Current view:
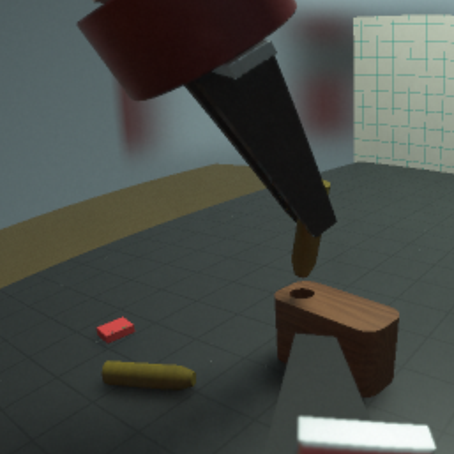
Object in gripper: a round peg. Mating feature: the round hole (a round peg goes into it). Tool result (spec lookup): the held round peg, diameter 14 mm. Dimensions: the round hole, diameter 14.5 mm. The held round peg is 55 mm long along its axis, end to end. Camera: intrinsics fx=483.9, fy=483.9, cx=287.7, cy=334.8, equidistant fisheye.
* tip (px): [301, 274]
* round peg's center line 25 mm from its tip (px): [308, 234]
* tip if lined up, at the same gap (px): [301, 274]
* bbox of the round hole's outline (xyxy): [289, 288, 314, 298]
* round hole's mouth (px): [301, 293]
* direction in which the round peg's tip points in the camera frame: [-0.13, 0.79, 0.59]
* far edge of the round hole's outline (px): [301, 288]
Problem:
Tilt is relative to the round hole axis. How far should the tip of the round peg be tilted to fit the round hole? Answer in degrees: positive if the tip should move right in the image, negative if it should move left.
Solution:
+10°
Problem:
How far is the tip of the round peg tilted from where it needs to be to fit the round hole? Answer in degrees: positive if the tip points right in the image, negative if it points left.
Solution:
-10°
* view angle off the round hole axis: 65°
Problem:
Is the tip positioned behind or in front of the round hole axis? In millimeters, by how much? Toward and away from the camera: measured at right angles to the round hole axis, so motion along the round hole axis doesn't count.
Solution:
Can't tell exactly from this view: somewhere between 4 mm in front and 6 mm behind. A closer look or another angle would help.
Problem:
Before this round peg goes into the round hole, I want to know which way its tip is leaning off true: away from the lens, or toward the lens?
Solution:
Away from the lens
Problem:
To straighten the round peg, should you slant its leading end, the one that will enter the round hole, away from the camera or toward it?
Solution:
toward
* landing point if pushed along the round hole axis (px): [301, 293]
